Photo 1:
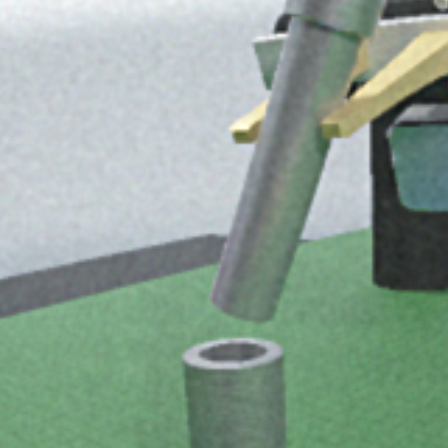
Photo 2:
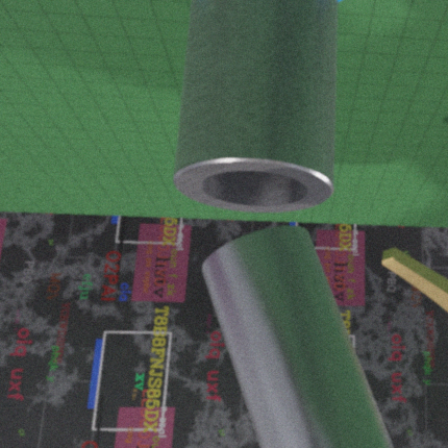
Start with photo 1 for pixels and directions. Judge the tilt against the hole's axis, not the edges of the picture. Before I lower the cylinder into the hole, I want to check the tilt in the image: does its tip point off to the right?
No
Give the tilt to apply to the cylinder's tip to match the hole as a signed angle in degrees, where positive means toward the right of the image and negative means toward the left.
+20°
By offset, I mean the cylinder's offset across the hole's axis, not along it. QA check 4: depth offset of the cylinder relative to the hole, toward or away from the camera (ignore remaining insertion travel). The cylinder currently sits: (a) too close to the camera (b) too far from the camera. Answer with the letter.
b
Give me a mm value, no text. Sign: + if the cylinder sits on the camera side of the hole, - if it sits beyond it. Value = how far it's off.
-2
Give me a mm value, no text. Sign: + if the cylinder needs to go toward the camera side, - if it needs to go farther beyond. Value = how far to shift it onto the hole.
2
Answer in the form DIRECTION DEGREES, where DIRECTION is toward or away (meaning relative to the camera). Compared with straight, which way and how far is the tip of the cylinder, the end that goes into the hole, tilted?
away 11
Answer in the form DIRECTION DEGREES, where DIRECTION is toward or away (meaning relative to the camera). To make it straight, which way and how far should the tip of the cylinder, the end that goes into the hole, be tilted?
toward 11
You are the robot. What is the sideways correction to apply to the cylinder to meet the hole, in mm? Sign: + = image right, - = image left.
-3 mm
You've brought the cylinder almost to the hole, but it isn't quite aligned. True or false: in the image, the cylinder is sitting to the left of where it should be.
False
